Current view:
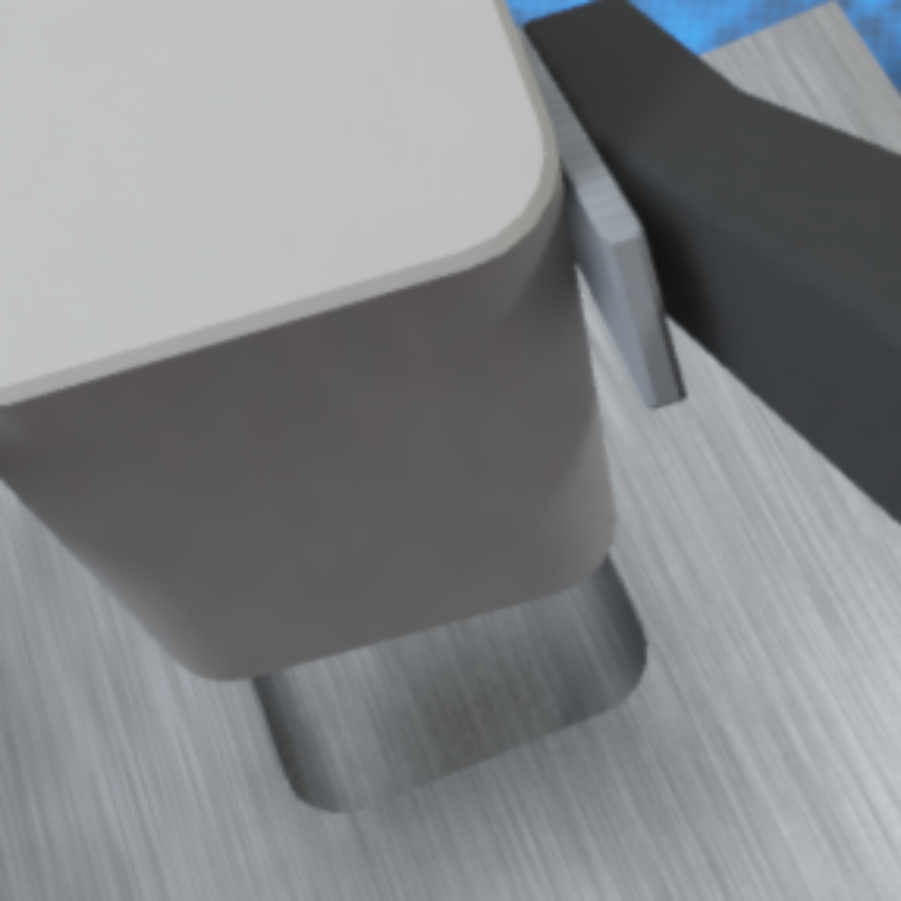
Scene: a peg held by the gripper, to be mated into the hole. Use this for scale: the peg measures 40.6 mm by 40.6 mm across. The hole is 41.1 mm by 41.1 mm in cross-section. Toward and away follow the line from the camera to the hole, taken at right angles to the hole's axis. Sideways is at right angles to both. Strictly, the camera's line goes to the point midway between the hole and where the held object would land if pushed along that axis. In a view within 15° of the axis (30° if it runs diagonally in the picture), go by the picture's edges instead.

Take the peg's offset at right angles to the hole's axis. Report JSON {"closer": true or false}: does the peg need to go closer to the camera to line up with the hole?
{"closer": true}

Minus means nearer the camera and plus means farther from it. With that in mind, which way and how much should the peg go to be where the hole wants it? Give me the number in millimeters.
-0.9 mm

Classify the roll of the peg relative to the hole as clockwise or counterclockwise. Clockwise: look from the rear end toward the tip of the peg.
Clockwise

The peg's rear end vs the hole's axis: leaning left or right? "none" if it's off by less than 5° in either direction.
none

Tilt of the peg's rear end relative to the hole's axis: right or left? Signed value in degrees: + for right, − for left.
0
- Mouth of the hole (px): (411, 575)
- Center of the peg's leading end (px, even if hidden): (344, 417)
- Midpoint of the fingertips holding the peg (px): (241, 182)
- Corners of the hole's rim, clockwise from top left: (181, 479), (510, 344), (672, 685), (299, 835)
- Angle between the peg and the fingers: 53°
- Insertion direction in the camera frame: [0.25, 0.53, 0.81]
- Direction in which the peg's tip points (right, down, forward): [0.25, 0.53, 0.81]
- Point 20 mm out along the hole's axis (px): (382, 515)
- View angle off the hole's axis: 19°
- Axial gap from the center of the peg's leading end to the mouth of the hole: 43.5 mm
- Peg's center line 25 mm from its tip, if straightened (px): (288, 299)
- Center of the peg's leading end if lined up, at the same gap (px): (340, 429)
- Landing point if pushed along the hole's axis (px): (414, 565)
